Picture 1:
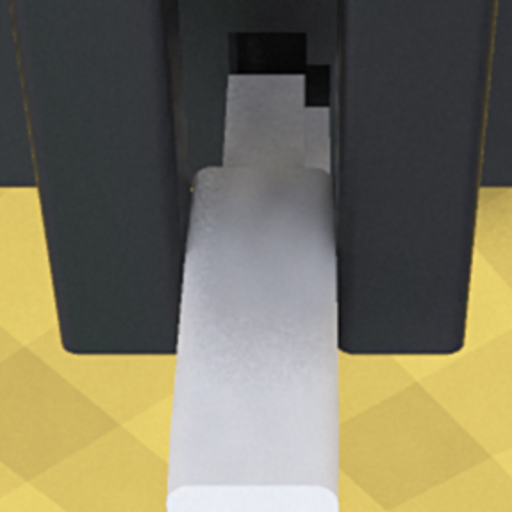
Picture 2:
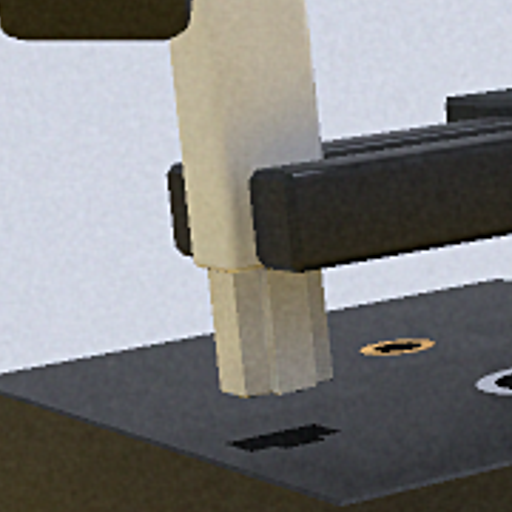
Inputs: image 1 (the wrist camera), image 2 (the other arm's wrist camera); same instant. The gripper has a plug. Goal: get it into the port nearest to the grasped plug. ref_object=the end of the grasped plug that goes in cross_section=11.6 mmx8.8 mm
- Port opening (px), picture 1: [268, 91]
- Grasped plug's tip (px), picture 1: [267, 130]
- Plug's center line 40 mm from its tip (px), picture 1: [257, 445]
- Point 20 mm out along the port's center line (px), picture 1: [264, 222]
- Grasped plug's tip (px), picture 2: [277, 386]
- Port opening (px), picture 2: [283, 437]
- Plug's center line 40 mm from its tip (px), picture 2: [240, 49]
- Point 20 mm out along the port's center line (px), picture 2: [265, 271]
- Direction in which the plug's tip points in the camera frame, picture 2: [0.10, 0.99, 0.12]
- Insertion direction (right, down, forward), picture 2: [0.10, 0.99, 0.12]
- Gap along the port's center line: 6 mm
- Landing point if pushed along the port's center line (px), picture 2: [282, 437]
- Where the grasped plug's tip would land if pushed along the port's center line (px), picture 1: [269, 91]
